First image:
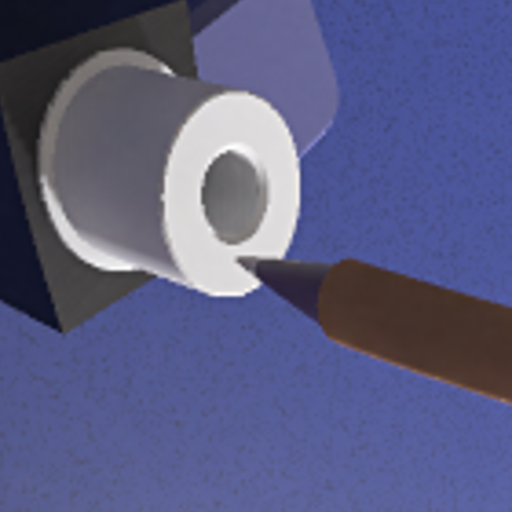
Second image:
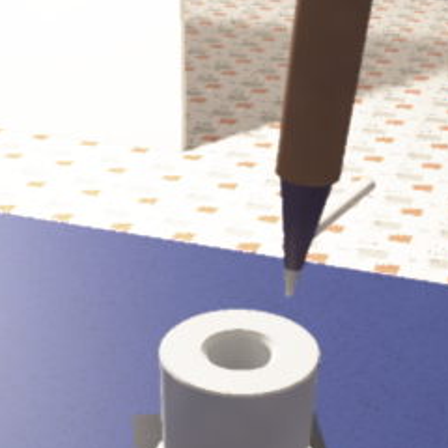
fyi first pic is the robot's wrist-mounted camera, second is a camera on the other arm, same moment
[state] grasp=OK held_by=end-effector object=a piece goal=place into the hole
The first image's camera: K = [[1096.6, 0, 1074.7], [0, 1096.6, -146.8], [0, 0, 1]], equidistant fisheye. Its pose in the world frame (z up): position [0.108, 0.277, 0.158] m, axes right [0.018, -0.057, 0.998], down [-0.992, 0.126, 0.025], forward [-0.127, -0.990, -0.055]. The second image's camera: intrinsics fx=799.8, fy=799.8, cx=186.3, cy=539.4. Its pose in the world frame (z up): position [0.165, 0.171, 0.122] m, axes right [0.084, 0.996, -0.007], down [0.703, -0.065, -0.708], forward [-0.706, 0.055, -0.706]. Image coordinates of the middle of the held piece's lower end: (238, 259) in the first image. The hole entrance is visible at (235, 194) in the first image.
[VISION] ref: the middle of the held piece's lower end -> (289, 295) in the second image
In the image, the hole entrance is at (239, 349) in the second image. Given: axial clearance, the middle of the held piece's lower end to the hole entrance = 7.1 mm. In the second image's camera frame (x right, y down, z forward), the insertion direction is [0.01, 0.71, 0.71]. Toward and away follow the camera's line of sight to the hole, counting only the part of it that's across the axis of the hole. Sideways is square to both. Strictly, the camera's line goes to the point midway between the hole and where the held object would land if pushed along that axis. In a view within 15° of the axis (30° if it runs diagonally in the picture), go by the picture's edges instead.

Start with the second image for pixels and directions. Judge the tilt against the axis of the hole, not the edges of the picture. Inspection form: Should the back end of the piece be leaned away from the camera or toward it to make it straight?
The back end should be leaned 2° toward the camera.

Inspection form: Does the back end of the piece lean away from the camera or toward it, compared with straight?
The back end leans 2° away from the camera.

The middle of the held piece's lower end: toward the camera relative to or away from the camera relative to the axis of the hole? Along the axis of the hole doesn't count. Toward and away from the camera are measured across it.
Away

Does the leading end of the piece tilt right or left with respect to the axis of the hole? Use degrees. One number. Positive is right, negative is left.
-3

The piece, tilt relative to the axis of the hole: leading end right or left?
Left
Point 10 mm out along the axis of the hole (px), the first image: (290, 209)
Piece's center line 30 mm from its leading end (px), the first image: (425, 328)
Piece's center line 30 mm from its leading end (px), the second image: (321, 85)
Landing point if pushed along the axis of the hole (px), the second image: (285, 334)
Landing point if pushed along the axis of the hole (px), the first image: (199, 246)

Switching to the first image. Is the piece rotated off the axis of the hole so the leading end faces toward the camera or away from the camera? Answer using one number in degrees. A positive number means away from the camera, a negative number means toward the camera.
2

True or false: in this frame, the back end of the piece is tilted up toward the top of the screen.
False

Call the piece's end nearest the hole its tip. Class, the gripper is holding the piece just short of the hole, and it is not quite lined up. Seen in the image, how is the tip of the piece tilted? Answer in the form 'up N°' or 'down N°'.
up 3°
